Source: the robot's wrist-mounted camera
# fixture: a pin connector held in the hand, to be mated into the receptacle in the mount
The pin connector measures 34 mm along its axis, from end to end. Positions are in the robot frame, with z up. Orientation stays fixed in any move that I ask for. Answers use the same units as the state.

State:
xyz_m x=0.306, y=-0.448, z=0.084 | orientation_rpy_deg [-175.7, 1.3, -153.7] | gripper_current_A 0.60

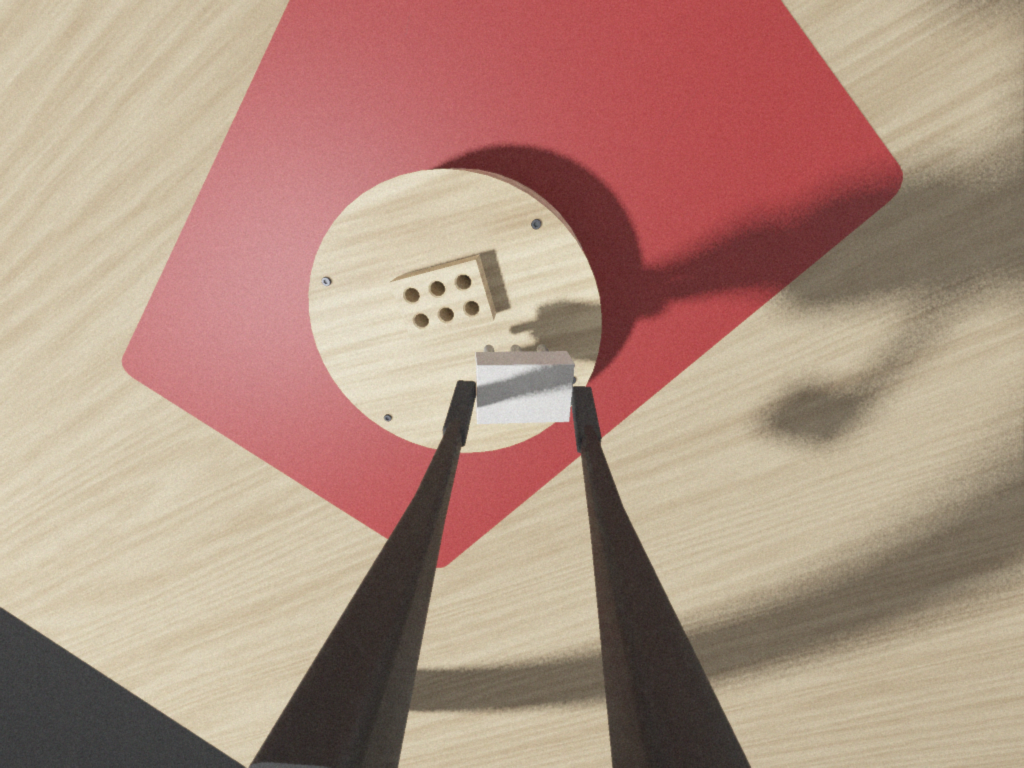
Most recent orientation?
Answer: [-175.7, 1.3, -153.7]
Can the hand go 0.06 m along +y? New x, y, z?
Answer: x=0.306, y=-0.388, z=0.084
